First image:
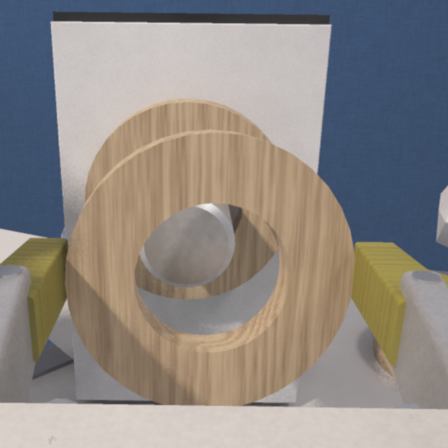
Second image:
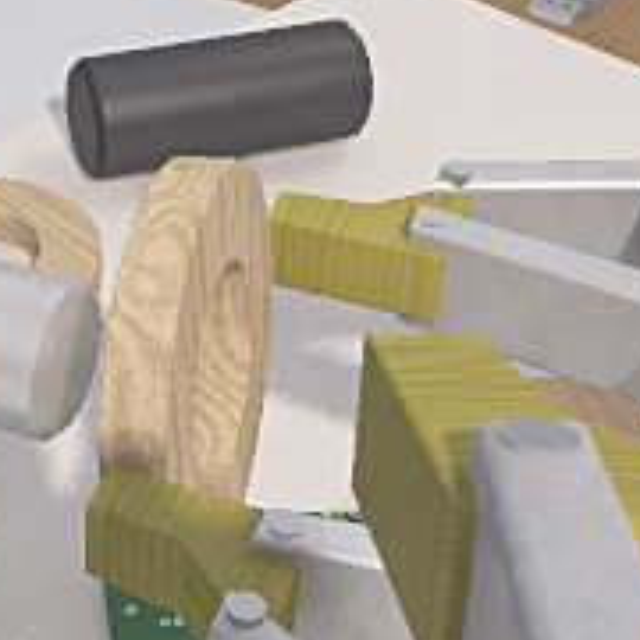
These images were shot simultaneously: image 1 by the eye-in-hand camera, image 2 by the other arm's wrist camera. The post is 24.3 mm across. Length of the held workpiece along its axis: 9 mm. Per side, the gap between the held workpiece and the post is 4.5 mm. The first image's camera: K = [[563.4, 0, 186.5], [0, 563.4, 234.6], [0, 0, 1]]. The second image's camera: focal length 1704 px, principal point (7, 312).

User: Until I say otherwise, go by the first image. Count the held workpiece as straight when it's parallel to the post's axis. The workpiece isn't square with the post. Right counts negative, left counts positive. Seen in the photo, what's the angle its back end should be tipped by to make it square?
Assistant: 6°
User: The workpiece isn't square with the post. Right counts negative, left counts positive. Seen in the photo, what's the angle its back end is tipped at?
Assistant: -6°
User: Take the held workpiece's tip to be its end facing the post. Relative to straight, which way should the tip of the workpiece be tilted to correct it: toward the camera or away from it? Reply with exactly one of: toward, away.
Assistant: toward
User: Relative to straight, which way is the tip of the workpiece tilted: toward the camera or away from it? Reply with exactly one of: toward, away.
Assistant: away
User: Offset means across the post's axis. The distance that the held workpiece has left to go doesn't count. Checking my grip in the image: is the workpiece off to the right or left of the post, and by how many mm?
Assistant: Right, 5.0 mm
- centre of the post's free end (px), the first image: (186, 246)
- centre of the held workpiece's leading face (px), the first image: (207, 267)
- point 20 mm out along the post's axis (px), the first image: (185, 280)
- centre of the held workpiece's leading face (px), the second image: (163, 367)
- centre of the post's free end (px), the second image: (74, 364)
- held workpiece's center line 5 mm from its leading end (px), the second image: (197, 371)
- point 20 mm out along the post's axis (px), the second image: (203, 400)
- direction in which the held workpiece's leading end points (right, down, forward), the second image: [-0.93, -0.10, 0.35]
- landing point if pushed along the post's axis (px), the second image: (87, 347)
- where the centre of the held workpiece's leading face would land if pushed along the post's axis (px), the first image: (206, 247)
